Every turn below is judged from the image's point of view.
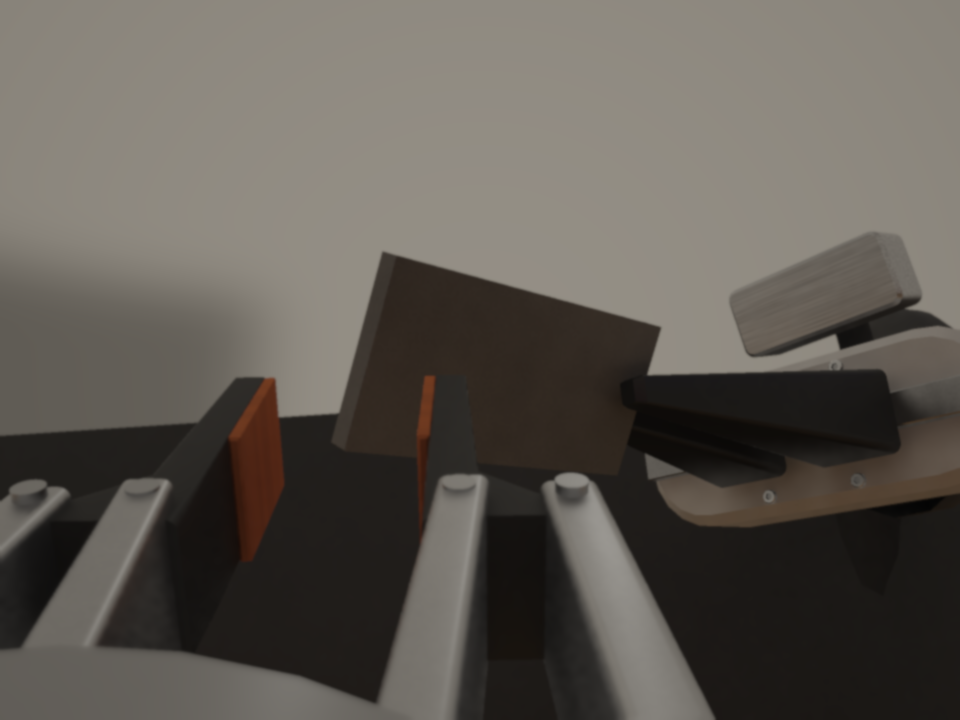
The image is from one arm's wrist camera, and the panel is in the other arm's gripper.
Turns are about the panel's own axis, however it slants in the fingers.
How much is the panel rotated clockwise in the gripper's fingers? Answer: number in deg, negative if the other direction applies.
30
